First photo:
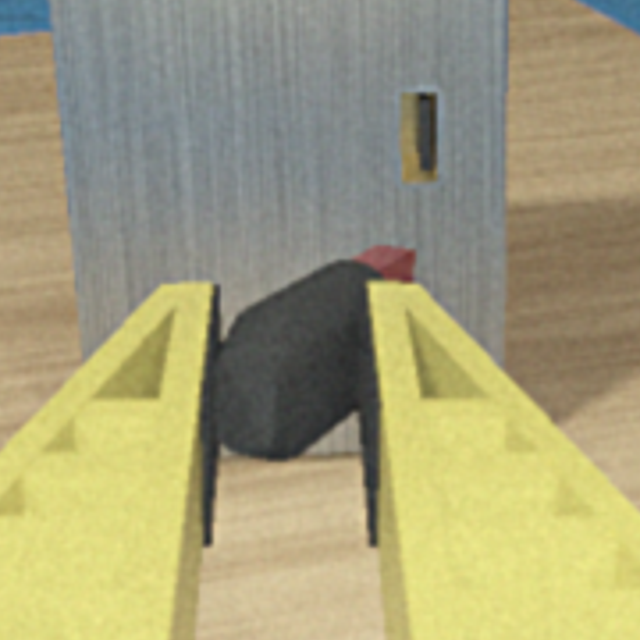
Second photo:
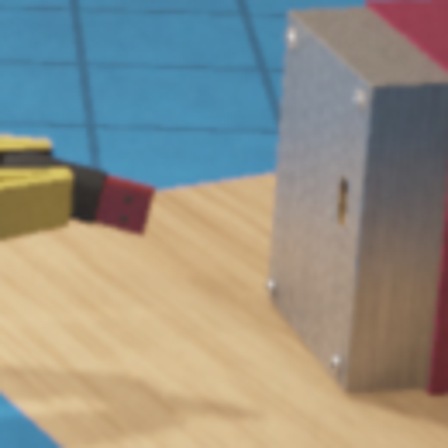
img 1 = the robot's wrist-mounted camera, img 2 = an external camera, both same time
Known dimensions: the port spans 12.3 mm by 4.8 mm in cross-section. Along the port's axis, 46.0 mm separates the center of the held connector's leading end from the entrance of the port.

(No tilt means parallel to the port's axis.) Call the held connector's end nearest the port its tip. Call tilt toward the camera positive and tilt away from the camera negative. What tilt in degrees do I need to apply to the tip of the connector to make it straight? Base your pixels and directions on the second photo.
-17°

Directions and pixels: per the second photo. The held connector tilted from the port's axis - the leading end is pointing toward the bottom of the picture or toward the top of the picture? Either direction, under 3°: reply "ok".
down

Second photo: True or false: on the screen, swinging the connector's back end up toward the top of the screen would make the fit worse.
True

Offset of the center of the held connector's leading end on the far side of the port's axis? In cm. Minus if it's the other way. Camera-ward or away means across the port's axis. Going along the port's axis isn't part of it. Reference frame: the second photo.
0.67

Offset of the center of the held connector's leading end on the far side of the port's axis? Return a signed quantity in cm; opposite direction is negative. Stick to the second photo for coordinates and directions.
0.67

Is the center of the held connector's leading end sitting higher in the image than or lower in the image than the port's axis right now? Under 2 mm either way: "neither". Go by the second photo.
neither

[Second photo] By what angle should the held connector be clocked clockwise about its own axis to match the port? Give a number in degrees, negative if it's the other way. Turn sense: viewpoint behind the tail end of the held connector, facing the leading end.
-2

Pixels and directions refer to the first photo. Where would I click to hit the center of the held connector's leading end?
[393, 302]

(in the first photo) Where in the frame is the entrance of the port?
[419, 138]

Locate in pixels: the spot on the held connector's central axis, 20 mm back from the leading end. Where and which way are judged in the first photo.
[321, 350]

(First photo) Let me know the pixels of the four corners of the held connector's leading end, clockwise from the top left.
[375, 243], [416, 248], [411, 361], [370, 355]

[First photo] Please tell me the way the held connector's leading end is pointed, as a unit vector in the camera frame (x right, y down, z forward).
[0.39, -0.17, 0.90]

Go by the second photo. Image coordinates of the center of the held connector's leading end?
[150, 212]

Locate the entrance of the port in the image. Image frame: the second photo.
[342, 201]

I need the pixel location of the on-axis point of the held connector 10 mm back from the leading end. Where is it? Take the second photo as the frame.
[109, 201]

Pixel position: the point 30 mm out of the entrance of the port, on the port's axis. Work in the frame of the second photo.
[222, 207]

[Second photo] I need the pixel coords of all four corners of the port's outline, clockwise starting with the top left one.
[341, 174], [348, 181], [344, 228], [337, 221]

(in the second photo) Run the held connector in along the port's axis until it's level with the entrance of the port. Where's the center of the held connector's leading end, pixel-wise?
[332, 202]

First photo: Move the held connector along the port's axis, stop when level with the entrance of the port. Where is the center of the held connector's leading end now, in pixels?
[372, 160]

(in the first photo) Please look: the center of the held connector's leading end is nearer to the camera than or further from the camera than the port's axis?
further

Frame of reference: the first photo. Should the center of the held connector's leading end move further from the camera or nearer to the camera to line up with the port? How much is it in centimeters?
0.17 cm nearer

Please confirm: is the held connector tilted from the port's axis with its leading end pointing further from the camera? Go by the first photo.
yes

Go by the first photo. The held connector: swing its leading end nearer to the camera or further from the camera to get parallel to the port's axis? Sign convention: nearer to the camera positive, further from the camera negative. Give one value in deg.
14
